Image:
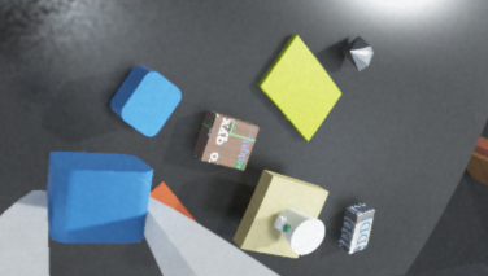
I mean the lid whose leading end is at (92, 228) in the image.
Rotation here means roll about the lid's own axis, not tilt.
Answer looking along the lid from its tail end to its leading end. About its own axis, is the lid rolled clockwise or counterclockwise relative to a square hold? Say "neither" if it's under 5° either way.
Counterclockwise
